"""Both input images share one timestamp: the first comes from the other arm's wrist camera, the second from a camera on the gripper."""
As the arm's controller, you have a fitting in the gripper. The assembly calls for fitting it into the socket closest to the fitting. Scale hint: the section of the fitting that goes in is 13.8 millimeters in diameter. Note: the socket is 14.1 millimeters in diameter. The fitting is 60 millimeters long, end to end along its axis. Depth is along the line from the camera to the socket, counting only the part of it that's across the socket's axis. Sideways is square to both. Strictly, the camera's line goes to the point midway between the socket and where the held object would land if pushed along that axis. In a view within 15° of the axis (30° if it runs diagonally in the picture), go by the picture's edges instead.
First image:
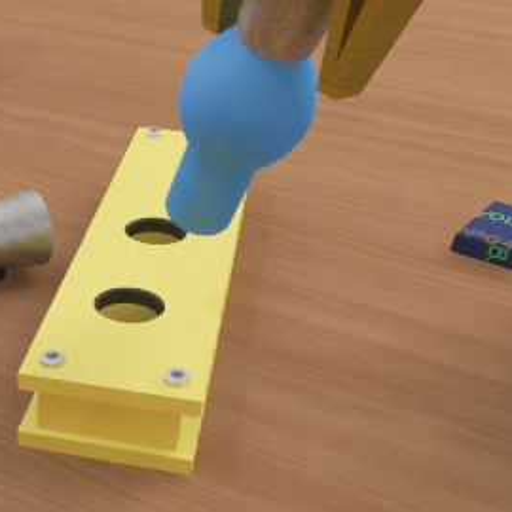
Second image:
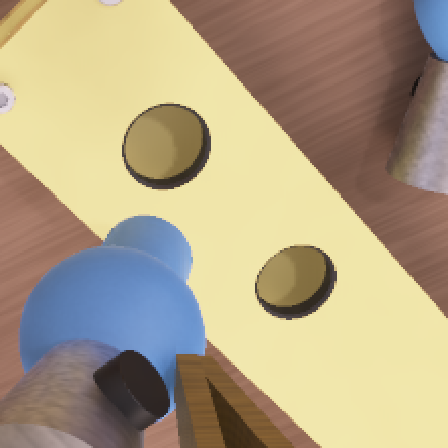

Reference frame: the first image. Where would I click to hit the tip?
[197, 212]
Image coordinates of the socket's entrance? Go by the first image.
[129, 304]
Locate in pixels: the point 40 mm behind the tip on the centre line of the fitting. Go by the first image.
[279, 26]
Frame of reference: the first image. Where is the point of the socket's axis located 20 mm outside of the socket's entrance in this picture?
[136, 217]
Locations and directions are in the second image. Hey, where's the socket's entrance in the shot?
[166, 147]
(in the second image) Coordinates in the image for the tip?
[147, 255]
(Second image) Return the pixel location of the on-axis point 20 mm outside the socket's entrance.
[193, 191]
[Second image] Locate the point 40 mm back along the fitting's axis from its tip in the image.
[86, 398]
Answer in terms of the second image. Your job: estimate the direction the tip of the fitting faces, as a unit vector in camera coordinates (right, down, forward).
[0.25, -0.42, 0.87]
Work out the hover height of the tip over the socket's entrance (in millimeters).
21 mm
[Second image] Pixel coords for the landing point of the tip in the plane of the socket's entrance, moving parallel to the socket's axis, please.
[125, 202]
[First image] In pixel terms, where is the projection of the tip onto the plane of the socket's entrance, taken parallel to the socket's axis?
[184, 306]
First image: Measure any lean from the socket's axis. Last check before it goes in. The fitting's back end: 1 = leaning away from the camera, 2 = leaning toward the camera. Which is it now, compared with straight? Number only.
2
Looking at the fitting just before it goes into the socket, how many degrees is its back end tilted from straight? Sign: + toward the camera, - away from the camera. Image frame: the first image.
+16°
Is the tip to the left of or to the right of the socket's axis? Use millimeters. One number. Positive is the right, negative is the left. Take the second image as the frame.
-10
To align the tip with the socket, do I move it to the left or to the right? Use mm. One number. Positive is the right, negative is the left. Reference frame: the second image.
10
